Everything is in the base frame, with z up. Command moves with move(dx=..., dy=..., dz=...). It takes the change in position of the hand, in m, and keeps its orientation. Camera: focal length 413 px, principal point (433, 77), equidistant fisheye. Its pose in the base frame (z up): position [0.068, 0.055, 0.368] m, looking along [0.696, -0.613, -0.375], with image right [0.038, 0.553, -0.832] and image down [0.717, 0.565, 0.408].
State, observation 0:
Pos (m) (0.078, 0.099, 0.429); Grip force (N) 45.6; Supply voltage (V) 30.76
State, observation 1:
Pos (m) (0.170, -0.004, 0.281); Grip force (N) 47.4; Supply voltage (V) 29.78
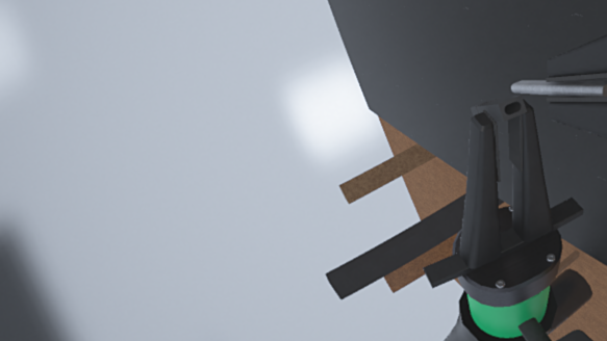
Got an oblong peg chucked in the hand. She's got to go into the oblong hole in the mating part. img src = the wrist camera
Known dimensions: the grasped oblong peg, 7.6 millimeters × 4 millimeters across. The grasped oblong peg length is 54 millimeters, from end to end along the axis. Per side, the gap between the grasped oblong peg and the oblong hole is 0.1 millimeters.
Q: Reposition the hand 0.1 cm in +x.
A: move(dx=0.001, dy=0.000, dz=0.000)
